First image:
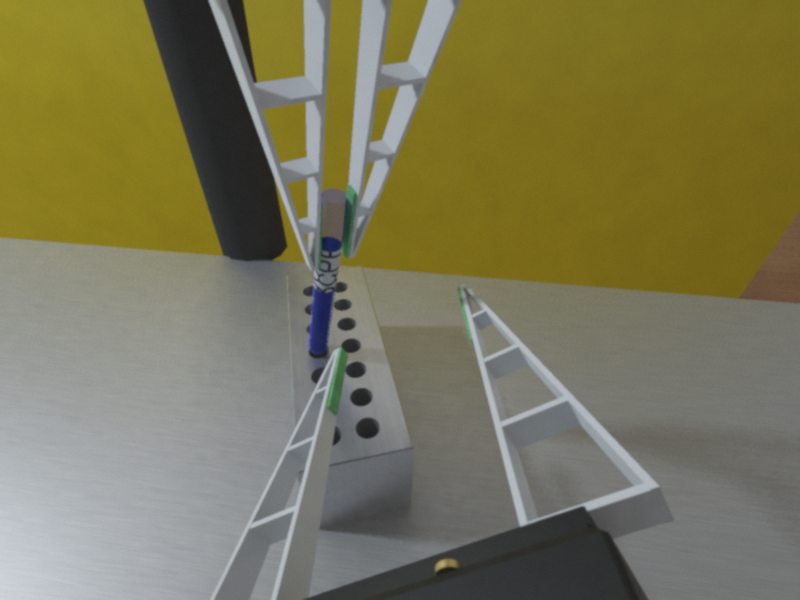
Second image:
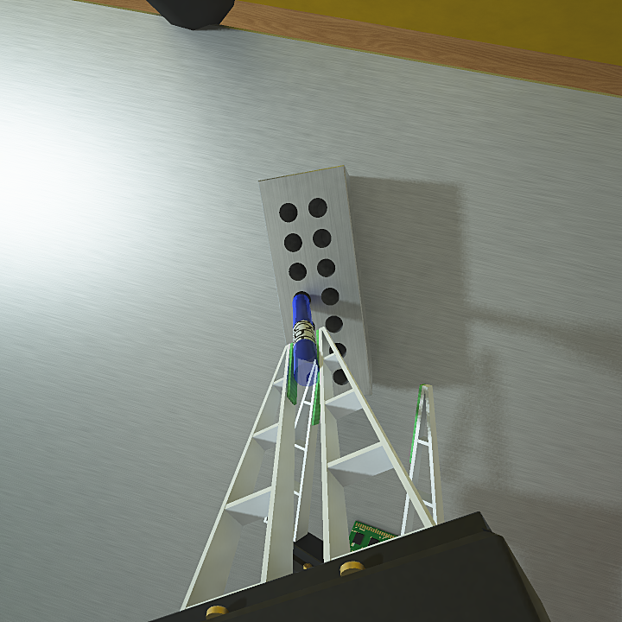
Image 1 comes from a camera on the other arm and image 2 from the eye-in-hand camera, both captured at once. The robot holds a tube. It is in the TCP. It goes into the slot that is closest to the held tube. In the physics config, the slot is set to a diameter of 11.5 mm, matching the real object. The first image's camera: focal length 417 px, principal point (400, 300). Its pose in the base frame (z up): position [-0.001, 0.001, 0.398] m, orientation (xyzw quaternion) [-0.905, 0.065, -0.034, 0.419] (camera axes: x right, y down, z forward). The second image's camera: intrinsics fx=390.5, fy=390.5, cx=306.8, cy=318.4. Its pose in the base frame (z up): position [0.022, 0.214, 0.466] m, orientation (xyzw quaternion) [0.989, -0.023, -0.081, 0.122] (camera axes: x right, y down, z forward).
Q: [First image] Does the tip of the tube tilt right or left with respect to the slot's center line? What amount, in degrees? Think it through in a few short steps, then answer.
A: Tip at (317, 347)
50 mm back along its center line: (325, 282)
If it were straight, that would be at (305, 275)
The difference has a component of 18.3 px right
At about 2.14 px/mm, that's 18.3 / 2.14 = 8.6 mm
Its rear end leans asin(8.6 / 50) = 10° that way, so its tip points left
Answer: 10° left

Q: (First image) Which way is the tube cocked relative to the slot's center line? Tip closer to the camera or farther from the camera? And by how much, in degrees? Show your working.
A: Tip at (317, 347)
50 mm back along its center line: (325, 282)
If it were straight, that would be at (305, 275)
The difference has a component of 8.3 px closer to the camera
At about 1.26 px/mm, that's 8.3 / 1.26 = 6.6 mm
Its rear end leans asin(6.6 / 50) = 8° that way, so its tip points farther from the camera
Answer: 8° farther
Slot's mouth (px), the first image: (318, 350)
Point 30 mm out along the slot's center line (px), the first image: (311, 311)
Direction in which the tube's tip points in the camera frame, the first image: [-0.21, 0.69, 0.69]
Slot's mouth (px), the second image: (302, 300)
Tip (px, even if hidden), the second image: (300, 301)
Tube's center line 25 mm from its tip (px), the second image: (302, 314)
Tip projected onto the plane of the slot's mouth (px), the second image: (301, 300)
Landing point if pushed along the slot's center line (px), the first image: (318, 351)

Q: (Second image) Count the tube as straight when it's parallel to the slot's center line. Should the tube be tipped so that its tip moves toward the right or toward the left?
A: Its tip should move toward the right.

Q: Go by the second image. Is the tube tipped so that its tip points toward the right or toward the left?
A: Its tip points toward the left.
